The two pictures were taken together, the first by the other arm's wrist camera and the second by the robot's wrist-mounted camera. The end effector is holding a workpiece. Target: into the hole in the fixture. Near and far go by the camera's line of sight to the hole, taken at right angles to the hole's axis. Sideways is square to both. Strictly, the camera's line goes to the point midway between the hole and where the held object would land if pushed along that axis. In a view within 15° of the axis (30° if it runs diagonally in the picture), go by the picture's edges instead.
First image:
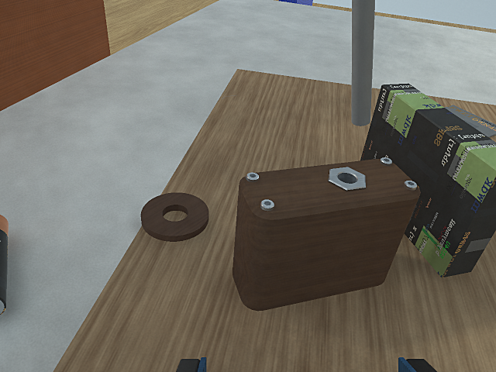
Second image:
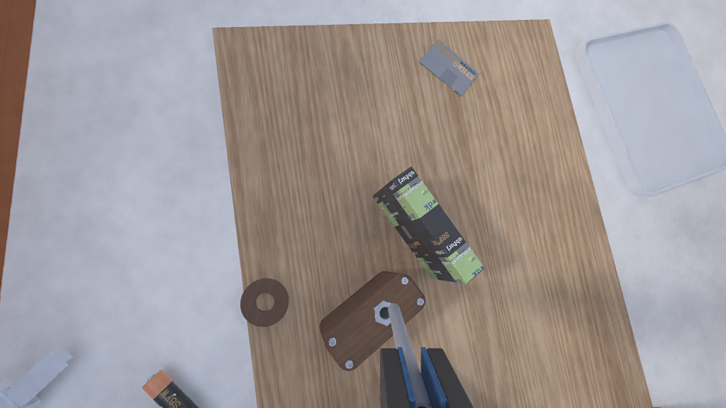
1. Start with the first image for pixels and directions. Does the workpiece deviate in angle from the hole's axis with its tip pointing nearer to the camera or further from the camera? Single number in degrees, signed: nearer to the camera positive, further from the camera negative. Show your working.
If it were straight, the workpiece would be seen about 65° from end-on
It's seen about 56° from end-on
Its back end leans 65 - 56 = 9° nearer to the camera, so its tip points further from the camera
So: -9

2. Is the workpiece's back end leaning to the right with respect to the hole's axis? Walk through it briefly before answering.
Tip at [360, 120]
30 mm back along its center line: [362, 42]
If it were straight, that would be at [383, 37]
The difference has a component of 18.6 px to the left
At about 3.18 px/mm, that's 18.6 / 3.18 = 5.8 mm
Its back end leans asin(5.8 / 30) = 11° that way, so its tip points to the right
So: no

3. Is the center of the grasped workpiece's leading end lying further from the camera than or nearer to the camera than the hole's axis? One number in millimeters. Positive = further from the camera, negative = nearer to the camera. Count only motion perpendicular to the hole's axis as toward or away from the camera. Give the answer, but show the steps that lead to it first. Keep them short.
The first image: tip at [360, 120], hole at [347, 177]
The second image: tip at [393, 309], hole at [385, 313]
Let g be the gap along the axis, d the offset away from the first image's camera, and s the offset to the right in the first image
s ≈ -0.6 mm
In the first image it looks 21.4 mm out along the axis: 0.84 g + 0.54 d = 21.4
In the second image it looks -4.4 mm across the axis (down is positive): -0.85 d - 0.52 s = -4.4
Solving: g = 21.9 mm, d = 5.5 mm
So: 5.5
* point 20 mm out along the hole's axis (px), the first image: [359, 132]
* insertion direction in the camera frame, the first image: [-0.07, 0.80, 0.59]
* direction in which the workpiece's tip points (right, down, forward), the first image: [0.17, 0.74, 0.66]
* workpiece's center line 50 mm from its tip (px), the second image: [403, 345]
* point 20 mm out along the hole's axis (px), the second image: [394, 318]
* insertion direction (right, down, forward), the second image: [-0.19, 0.17, 0.97]
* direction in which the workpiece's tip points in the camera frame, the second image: [0.00, 0.00, 1.00]
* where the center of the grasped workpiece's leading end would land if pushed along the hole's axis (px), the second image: [384, 304]
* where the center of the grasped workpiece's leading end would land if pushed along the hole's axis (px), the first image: [347, 169]
